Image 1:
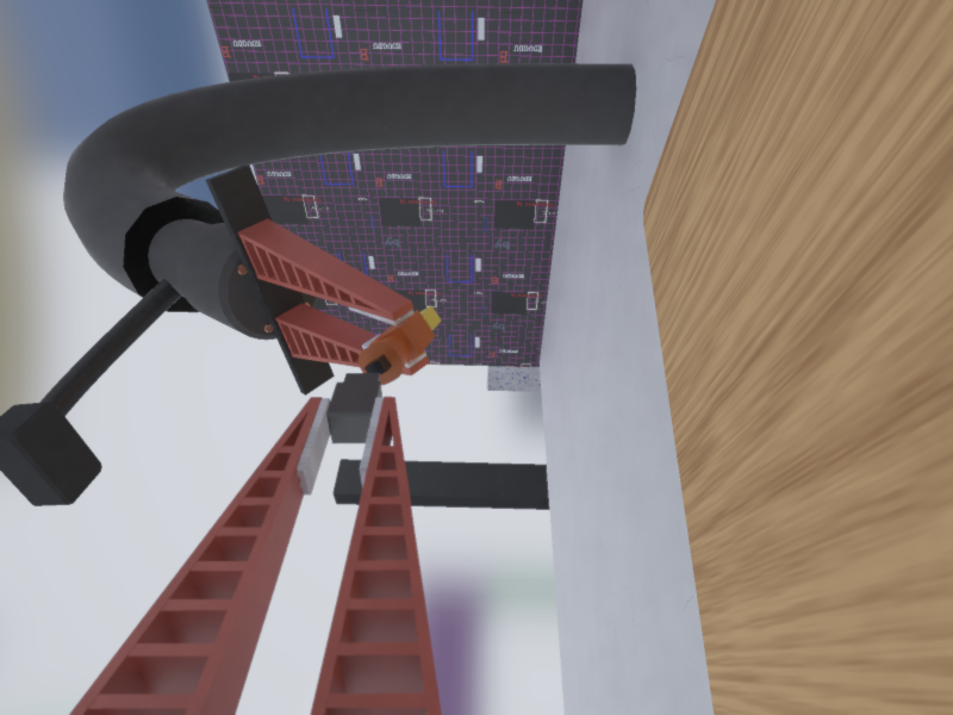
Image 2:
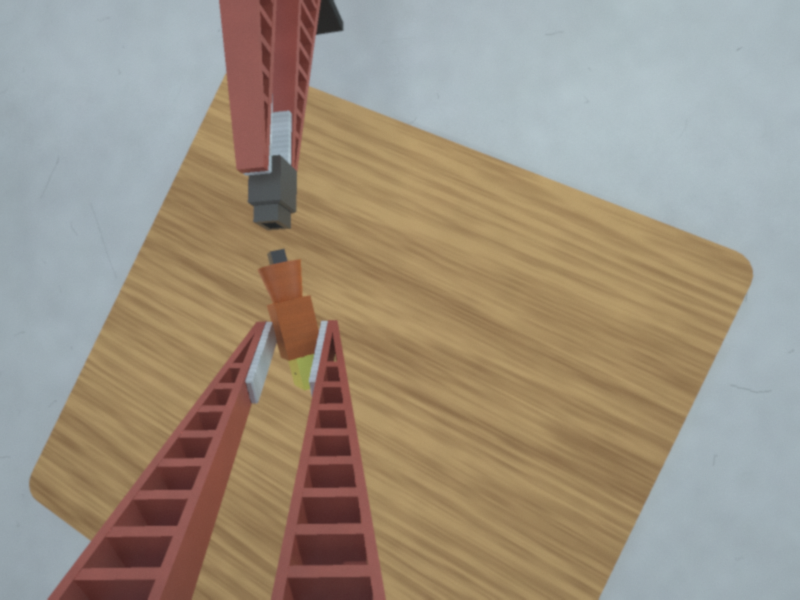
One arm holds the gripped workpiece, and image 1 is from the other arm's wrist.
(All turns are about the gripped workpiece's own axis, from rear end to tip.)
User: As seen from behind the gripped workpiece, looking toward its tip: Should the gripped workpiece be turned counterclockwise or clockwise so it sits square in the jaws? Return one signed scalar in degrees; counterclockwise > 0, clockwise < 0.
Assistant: 25
